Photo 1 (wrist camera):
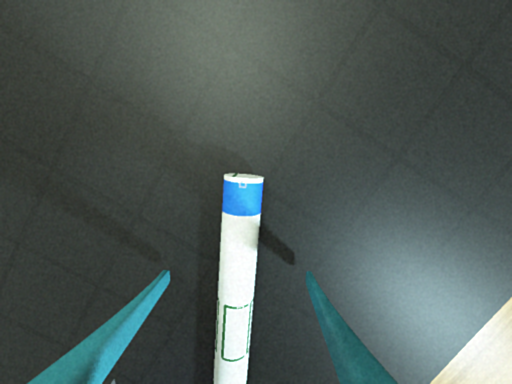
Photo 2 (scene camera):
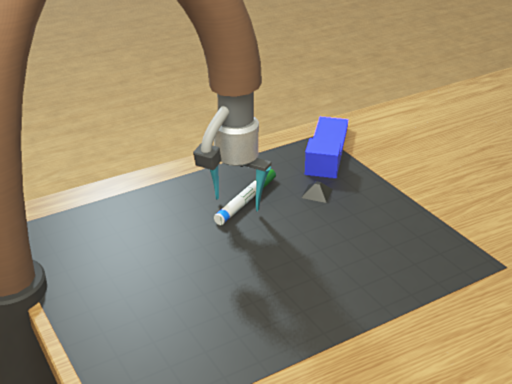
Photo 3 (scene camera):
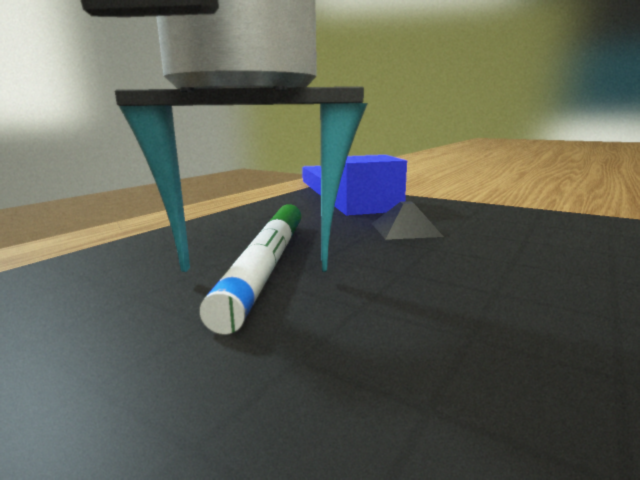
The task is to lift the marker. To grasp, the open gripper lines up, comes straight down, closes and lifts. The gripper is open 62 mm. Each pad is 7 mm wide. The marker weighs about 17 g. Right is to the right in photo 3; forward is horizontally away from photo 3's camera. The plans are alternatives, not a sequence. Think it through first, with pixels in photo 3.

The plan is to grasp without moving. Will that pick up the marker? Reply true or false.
Open fingertips: (188, 269) and (321, 269)
Their height above the table: 6 mm
Way in: clear.
The fingers overlap it by 10 mm from their tips.
Width at the pads: 15 mm
Once gripped, the pads press on it head-on.
Weight: about 17 g
Center of mass: (266, 249), 24 mm horizontally from the middle of where it's gripped
The pads can hold that.
Answer: true

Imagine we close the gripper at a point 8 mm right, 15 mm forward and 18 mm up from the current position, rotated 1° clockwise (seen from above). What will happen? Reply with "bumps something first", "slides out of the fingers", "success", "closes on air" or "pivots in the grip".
Open fingertips: (209, 224) and (337, 223)
Their height above the table: 24 mm
Way in: clear.
Between the pads: nothing. They close 8 mm short of it.
Answer: closes on air

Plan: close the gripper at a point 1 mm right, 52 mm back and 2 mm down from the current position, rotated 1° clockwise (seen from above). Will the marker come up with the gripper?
Open fingertips: (144, 333) and (325, 334)
Their height above the table: 4 mm
Way in: clear.
Between the pads: nothing. They close 2 mm to the side of it.
Answer: No

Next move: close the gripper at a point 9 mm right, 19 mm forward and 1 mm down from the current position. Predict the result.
Open fingertips: (217, 257) and (340, 257)
Their height above the table: 5 mm
Way in: clear.
The fingers overlap it by 11 mm from their tips.
Width at the pads: 16 mm
Once gripped, the pads press on it head-on.
Weight: about 17 g
Center of mass: (266, 249), 5 mm horizontally from the middle of where it's gripped
The pads can hold that.
Answer: It's held firmly, and lifts cleanly.

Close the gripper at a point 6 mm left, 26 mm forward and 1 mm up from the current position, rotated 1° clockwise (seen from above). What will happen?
Open fingertips: (192, 249) and (310, 249)
Their height above the table: 8 mm
Way in: clear.
The fingers overlap it by 9 mm from their tips.
Width at the pads: 16 mm
Once gripped, the pads press on it head-on.
Weight: about 17 g
Center of mass: (266, 249), 1 mm horizontally from the middle of where it's gripped
The pads can hold that.
Answer: It's held firmly, and lifts cleanly.

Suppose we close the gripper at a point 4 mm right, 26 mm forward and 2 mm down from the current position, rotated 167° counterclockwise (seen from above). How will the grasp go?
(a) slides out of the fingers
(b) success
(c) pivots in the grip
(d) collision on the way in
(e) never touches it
Open fingertips: (215, 250) and (327, 259)
Their height above the table: 4 mm
Way in: clear.
The fingers overlap it by 12 mm from their tips.
Width at the pads: 16 mm
Once gripped, the pads press on it about 5° from head-on.
Weight: about 17 g
Center of mass: (266, 249), 2 mm horizontally from the middle of where it's gripped
The pads can hold that.
Answer: b
